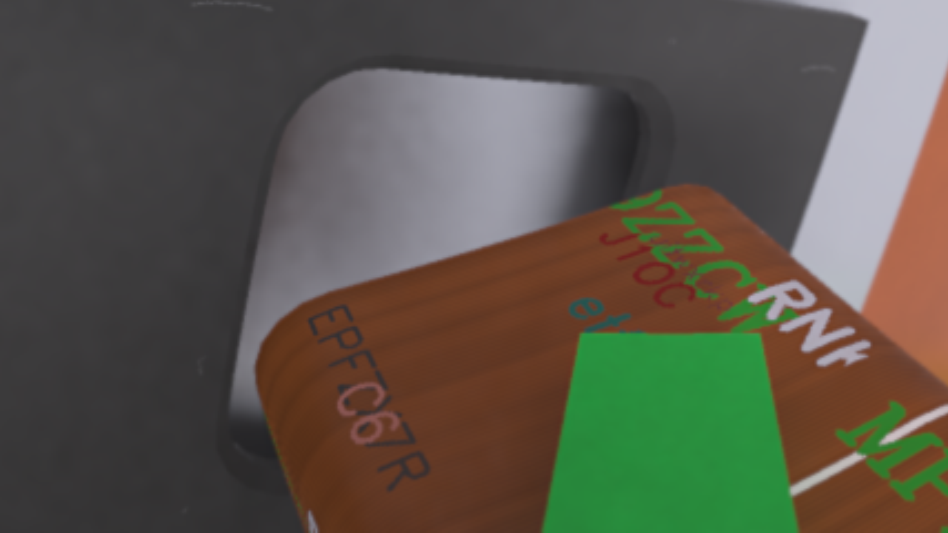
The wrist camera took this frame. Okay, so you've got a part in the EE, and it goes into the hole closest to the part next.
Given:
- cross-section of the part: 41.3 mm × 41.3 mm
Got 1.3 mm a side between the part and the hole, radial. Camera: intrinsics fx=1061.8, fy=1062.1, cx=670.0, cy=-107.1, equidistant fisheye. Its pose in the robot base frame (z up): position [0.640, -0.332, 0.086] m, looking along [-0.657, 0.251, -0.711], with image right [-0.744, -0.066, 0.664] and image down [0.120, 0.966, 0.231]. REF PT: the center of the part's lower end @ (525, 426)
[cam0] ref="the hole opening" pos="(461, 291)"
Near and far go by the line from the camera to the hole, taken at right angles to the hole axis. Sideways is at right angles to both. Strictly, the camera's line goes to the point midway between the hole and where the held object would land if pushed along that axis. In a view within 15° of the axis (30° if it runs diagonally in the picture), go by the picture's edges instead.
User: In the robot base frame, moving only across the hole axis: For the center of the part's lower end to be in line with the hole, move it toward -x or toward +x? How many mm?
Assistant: -x, 5.3 mm
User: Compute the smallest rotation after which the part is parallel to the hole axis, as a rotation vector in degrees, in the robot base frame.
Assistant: [2, -10, 0]
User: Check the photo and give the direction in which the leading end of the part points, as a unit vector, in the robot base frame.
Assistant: [-0.18, -0.03, -0.98]
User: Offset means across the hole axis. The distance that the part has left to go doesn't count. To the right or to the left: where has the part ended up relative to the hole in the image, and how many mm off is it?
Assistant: To the left, 5.1 mm
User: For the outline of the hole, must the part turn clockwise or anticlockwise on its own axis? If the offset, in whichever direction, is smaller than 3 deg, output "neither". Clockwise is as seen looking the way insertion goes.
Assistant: Clockwise
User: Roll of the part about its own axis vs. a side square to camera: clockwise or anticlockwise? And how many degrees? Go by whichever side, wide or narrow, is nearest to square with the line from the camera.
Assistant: Clockwise, 18 deg
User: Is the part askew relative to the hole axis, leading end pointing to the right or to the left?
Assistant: Right
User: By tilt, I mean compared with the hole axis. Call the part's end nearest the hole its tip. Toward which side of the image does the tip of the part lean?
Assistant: Right
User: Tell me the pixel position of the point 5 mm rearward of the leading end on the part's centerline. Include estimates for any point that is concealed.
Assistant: (551, 464)
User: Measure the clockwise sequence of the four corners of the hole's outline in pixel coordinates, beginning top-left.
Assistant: (305, 68), (679, 96), (572, 433), (225, 489)
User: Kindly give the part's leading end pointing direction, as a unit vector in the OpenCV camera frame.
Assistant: [-0.52, -0.28, 0.81]
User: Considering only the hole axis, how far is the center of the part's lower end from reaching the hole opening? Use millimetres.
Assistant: 18.5 mm
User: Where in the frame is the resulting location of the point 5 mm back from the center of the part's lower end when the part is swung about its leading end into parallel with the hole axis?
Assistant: (561, 459)
